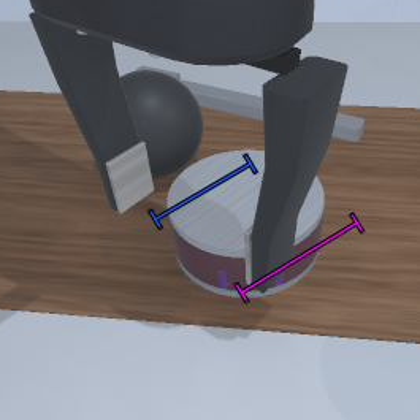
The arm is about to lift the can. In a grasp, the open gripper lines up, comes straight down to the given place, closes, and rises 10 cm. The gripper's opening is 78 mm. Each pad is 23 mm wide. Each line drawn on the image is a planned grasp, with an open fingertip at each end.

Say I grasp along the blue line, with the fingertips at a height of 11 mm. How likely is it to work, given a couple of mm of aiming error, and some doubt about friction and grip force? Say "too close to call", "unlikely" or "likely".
unlikely
